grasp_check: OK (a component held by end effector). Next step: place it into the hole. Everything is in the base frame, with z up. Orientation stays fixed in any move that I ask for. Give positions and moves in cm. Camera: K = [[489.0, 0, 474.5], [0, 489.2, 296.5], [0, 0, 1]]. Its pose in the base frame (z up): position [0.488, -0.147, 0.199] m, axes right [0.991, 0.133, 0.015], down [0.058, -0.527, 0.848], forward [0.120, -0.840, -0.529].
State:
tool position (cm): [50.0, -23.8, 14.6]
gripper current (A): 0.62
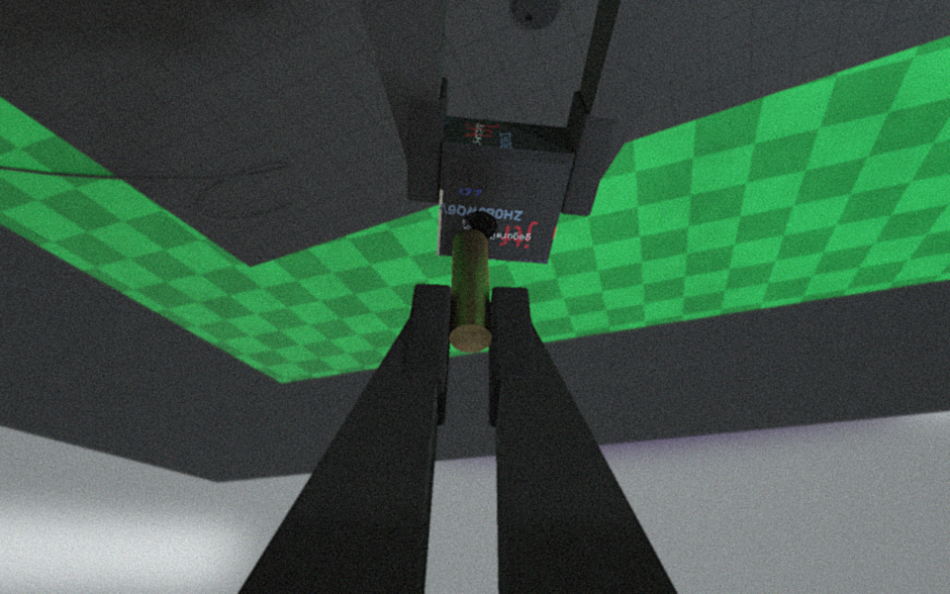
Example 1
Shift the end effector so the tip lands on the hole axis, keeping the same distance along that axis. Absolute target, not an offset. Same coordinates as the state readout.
[50.2, -23.5, 14.5]
